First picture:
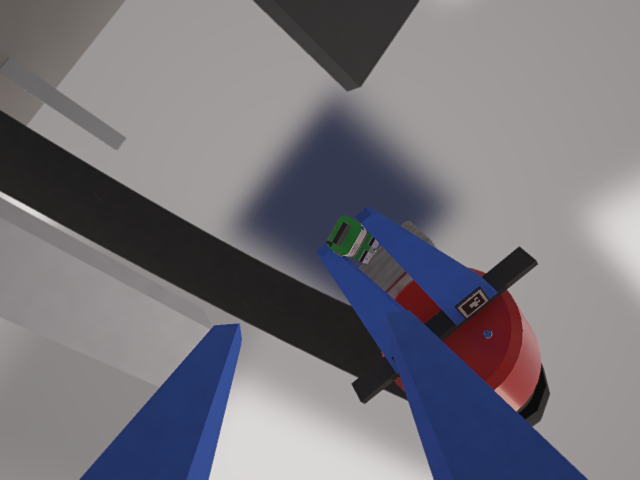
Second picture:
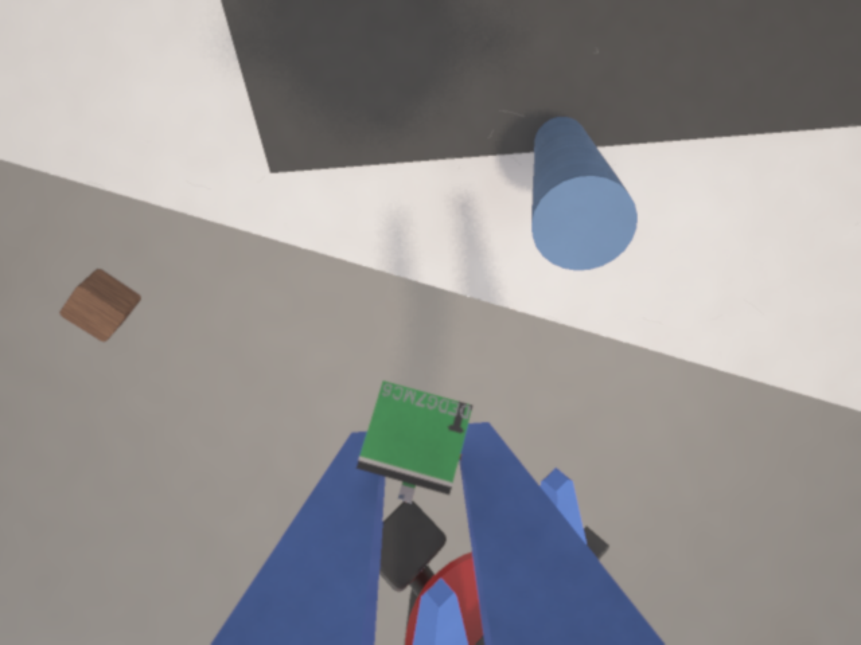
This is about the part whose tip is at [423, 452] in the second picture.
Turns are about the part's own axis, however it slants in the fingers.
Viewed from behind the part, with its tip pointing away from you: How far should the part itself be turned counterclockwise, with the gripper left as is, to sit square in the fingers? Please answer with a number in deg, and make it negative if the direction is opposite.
+20
